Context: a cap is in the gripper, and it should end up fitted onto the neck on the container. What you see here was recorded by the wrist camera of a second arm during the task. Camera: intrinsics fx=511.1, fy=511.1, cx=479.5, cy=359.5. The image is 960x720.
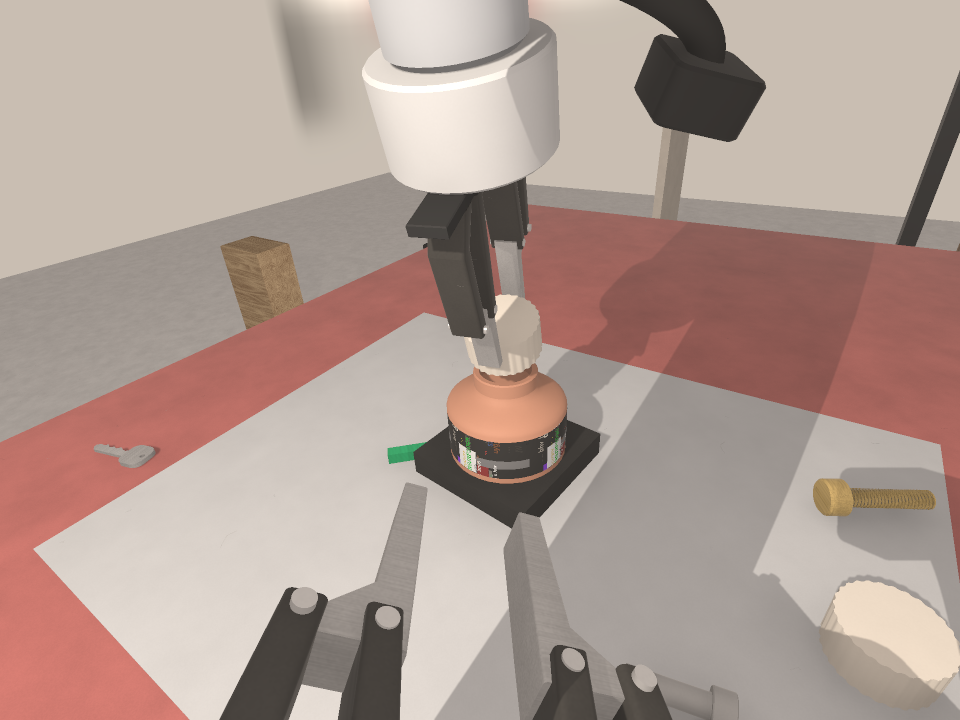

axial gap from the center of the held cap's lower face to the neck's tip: 16.0 mm
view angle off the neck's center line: 58 deg
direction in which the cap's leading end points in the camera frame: [0.15, 0.66, 0.73]
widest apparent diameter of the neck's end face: 62 px
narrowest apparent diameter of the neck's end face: 33 px
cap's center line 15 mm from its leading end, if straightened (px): (504, 326)
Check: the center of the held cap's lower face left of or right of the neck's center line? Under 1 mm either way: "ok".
ok
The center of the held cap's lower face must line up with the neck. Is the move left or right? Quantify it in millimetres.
0.1 mm left
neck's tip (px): (505, 368)
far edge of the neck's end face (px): (504, 353)
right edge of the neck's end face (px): (536, 367)
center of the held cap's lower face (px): (504, 347)
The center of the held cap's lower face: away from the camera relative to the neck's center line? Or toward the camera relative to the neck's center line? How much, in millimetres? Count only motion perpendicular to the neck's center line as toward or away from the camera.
0.0 mm
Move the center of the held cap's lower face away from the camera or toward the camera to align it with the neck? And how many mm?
0.0 mm
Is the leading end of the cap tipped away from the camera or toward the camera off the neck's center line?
away
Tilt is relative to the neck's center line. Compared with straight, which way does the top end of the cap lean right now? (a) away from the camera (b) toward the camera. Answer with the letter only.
b
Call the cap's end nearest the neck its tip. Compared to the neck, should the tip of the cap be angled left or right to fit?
Left.
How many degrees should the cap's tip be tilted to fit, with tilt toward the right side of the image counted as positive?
-5°
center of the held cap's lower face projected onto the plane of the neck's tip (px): (505, 368)
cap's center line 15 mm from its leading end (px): (502, 331)
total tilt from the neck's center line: 18 deg
